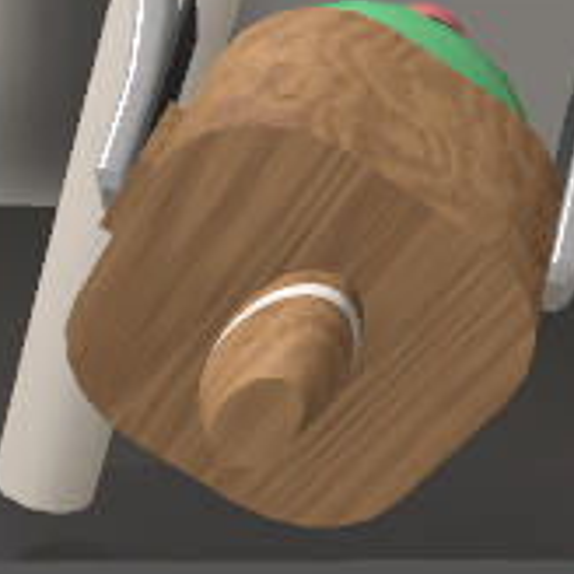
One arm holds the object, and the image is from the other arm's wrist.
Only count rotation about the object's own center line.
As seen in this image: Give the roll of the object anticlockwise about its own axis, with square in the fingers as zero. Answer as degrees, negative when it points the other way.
-24

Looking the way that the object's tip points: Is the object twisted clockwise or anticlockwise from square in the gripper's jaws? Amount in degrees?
24° anticlockwise

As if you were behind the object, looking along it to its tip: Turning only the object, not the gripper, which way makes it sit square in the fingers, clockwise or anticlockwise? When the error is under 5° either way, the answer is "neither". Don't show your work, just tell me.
Clockwise

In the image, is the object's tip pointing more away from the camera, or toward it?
Toward
